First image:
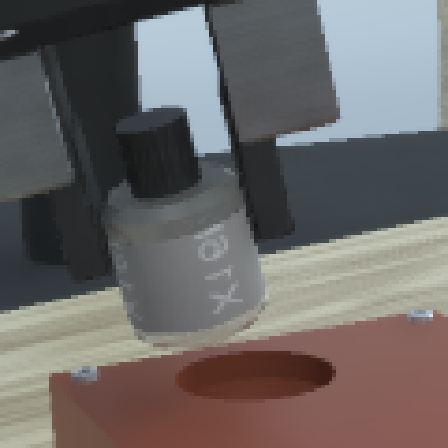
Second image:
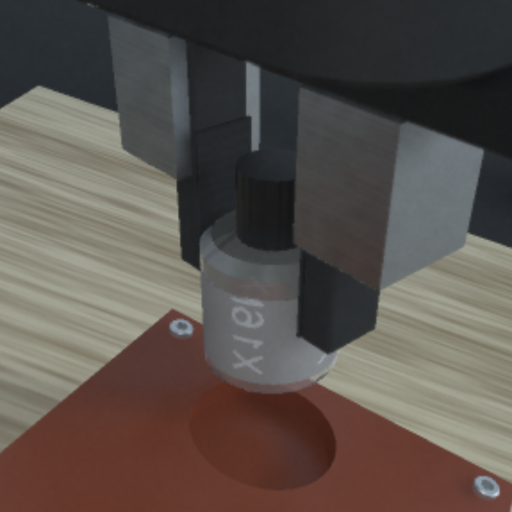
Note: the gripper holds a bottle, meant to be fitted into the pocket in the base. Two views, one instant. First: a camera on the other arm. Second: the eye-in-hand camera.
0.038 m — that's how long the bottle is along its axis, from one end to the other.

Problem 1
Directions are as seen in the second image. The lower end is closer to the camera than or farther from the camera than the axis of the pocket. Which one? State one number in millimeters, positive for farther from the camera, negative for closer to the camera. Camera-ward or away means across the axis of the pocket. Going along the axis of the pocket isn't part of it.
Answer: 11

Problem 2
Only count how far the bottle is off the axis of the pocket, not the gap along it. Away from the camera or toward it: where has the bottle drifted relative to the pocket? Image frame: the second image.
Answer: Away from it
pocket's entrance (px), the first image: (255,374)
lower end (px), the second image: (270,358)
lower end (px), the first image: (202,321)
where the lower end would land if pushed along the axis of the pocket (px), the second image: (260,389)
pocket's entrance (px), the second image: (263,430)
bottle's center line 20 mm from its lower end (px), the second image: (272,266)
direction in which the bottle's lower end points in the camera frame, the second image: [0.00, 0.78, 0.63]

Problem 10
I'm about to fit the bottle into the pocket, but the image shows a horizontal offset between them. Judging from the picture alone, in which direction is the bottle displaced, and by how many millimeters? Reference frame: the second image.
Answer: Left, 3 mm.

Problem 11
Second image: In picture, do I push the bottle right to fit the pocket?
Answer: Yes

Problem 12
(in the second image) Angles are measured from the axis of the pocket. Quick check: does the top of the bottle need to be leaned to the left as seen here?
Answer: No.
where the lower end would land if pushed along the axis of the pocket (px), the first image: (204,365)
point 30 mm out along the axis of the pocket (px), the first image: (246,206)
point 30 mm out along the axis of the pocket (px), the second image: (306,301)
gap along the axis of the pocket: 8 mm

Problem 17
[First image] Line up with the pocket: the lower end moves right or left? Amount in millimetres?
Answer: 9 mm right

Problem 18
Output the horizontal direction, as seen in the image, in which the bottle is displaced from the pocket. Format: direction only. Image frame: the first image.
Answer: left
